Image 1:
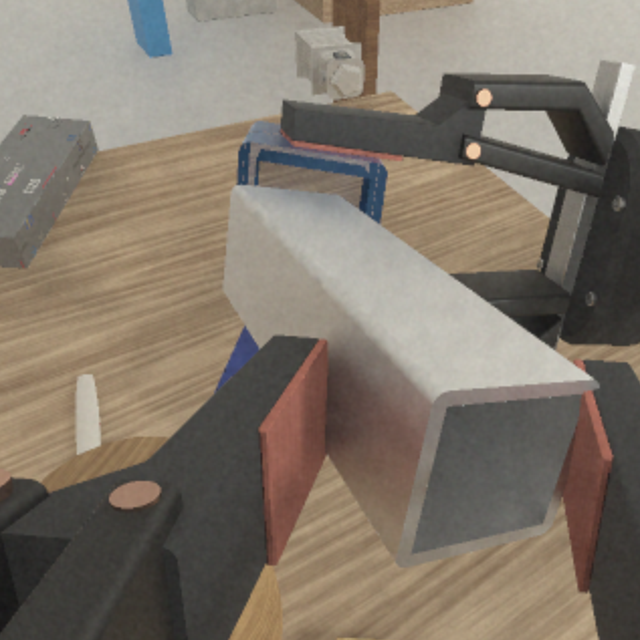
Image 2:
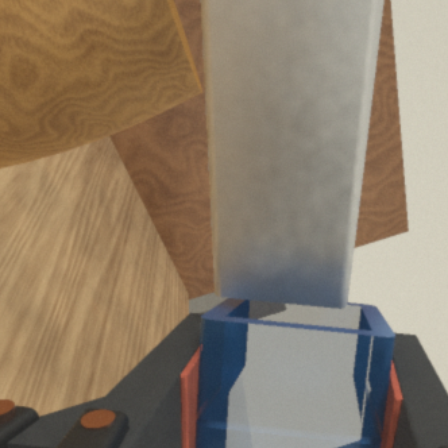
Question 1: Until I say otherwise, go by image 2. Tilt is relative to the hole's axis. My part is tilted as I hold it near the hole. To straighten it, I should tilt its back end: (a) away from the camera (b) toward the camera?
a
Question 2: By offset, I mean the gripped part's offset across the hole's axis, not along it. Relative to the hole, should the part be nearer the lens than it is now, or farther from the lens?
Nearer
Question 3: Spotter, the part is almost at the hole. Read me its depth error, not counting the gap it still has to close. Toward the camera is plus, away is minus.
-6.4 mm
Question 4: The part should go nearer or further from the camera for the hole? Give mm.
Nearer, 6.4 mm.
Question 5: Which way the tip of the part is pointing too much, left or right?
It points too much to the right.
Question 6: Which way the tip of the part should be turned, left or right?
It should be turned to the left.
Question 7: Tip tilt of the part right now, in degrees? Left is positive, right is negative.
-1.7°
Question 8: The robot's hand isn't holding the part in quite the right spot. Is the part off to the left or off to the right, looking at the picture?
It's off to the left.
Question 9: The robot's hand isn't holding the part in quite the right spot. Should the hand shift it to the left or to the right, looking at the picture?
It should shift it to the right.
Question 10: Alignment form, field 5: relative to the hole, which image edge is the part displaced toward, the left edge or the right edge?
Left edge
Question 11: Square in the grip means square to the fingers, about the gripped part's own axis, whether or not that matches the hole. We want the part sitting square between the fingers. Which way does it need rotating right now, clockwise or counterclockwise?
It needs rotating counterclockwise, by 10.7°.
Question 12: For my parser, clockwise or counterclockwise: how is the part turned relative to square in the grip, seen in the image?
clockwise
